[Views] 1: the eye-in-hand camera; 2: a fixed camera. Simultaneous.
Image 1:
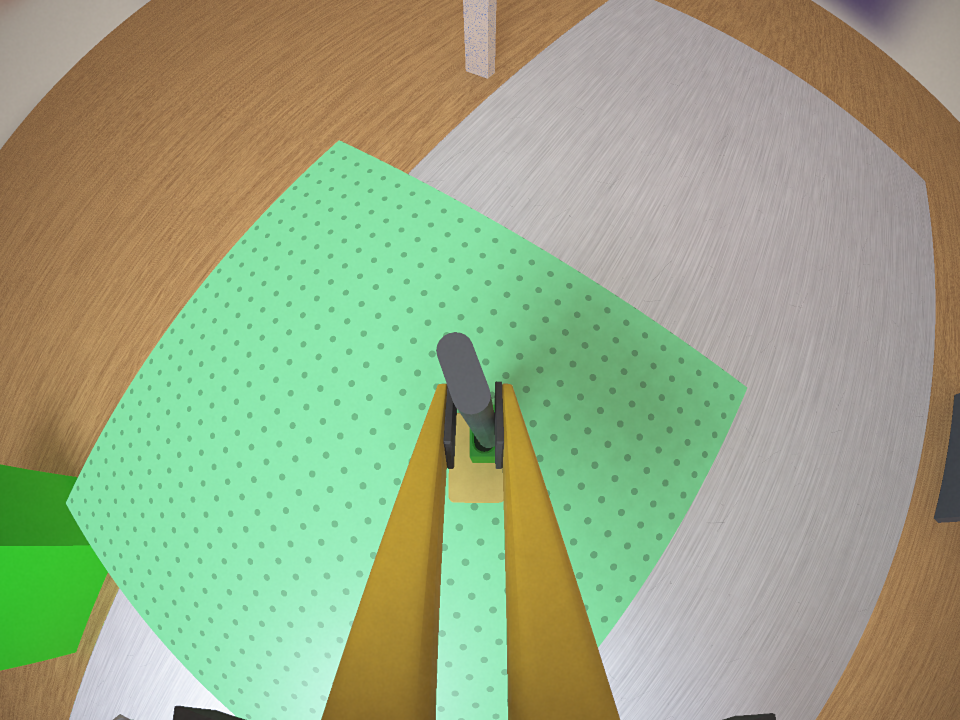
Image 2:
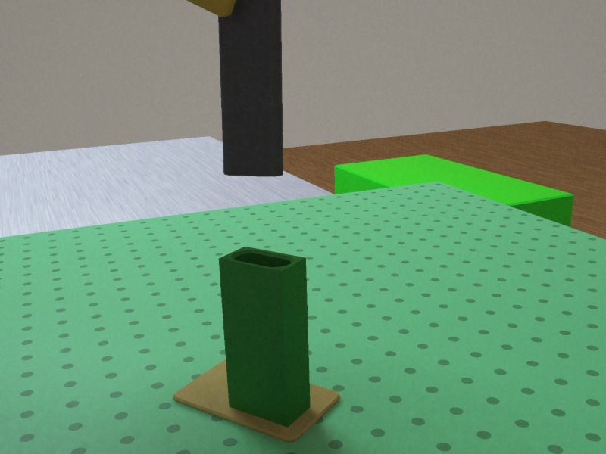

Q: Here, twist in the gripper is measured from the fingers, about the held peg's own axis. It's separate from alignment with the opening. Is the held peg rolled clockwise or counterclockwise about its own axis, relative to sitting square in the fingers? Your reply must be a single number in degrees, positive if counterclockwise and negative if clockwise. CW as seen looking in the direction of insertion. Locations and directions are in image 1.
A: 20
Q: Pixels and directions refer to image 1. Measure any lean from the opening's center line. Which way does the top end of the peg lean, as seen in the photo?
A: Left
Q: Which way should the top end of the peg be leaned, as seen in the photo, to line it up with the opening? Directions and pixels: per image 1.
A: Right
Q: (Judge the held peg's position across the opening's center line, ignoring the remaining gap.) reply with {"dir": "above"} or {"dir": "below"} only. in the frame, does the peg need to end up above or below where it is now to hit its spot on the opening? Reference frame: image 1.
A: {"dir": "above"}
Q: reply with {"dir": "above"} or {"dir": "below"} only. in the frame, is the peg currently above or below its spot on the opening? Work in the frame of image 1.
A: {"dir": "below"}
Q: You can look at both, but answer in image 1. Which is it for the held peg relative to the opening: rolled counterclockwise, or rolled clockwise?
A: counterclockwise
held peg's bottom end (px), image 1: (484, 425)
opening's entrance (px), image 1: (484, 430)
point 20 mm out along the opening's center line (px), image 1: (484, 424)
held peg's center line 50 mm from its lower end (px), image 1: (475, 404)
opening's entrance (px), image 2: (262, 258)
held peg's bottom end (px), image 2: (253, 174)
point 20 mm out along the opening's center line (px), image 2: (259, 201)
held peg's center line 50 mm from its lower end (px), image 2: (249, 16)
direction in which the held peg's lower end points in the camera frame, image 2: [0.00, 0.97, 0.25]
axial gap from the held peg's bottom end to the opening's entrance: 29 mm
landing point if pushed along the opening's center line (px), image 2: (257, 257)
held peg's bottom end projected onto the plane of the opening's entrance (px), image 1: (484, 433)
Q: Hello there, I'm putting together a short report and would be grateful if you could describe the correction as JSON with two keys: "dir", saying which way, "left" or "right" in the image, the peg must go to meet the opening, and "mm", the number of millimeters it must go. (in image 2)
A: {"dir": "right", "mm": 2}
